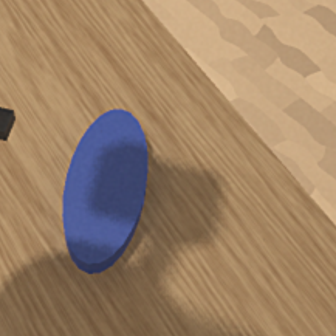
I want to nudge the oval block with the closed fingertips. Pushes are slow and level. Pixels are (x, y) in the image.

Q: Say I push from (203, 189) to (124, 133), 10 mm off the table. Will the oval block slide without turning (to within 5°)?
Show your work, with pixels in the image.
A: In the image, it goes mostly left.
The center of mass is at (106, 187).
The push's line passes above the center of mass.
Pushing left, above the center of mass, turns it counterclockwise.
Answer: No.
